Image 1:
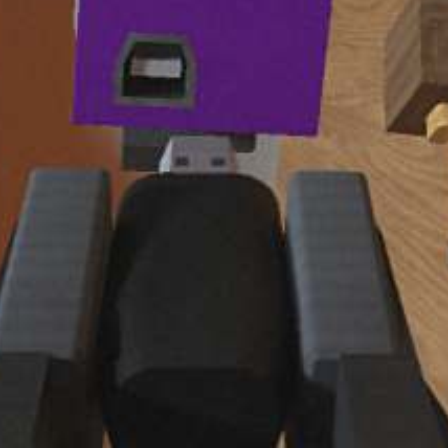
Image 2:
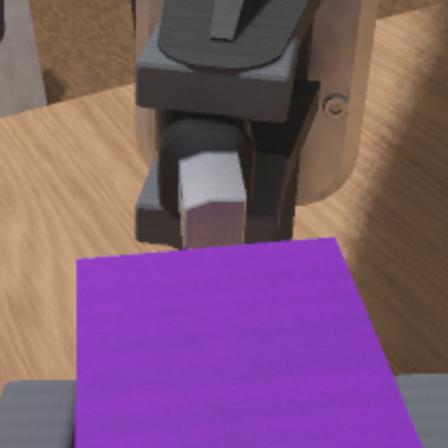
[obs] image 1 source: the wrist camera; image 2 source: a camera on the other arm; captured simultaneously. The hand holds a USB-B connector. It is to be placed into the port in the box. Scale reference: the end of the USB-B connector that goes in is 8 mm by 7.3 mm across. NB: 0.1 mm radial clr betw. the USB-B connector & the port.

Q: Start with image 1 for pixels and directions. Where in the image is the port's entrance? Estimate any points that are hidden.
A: (155,70)

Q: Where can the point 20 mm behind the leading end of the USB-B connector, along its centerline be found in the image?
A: (197,285)

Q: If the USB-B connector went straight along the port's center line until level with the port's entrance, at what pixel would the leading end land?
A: (194,73)

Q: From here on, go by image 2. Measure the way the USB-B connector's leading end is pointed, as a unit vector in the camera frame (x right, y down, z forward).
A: [0.13, 0.49, -0.86]

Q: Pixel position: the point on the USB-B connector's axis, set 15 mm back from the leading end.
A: (205,165)

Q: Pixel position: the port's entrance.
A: (246,337)

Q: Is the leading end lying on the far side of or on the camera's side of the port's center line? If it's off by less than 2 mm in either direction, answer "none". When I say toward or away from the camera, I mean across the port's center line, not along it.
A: far side

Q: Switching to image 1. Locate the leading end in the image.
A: (199,168)

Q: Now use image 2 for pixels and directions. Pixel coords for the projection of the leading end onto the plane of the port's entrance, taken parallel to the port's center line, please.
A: (248,379)

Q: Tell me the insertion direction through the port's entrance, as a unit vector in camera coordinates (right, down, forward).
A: [0.17, 0.47, -0.87]

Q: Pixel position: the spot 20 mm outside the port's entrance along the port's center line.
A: (219,224)

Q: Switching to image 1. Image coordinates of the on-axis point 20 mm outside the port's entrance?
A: (151,134)

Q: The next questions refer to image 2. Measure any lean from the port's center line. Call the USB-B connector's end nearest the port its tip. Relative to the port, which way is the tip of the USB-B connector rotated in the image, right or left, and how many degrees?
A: Left, 2 degrees

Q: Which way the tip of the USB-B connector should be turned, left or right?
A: It should be turned to the right.

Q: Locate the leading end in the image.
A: (214,228)

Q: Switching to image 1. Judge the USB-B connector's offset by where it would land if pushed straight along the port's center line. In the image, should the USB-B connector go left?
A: Yes

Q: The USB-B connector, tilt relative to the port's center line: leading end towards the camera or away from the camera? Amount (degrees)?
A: 2 deg towards

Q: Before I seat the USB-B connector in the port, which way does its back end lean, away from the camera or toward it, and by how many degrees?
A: Away from the camera, by 2 degrees.

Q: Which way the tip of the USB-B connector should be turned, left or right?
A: It should be turned to the left.

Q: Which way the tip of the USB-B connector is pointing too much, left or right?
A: It points too much to the right.
